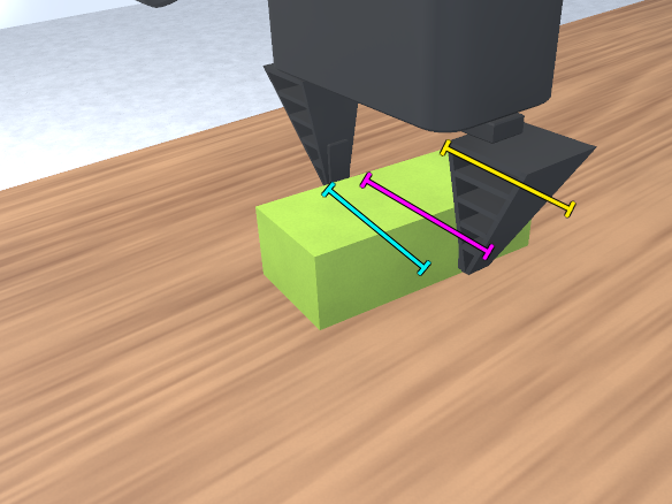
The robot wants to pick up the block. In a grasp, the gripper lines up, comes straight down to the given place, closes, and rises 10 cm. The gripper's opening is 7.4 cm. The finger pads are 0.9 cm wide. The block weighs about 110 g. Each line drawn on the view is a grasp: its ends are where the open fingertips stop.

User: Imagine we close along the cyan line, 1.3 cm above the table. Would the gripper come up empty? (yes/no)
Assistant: no
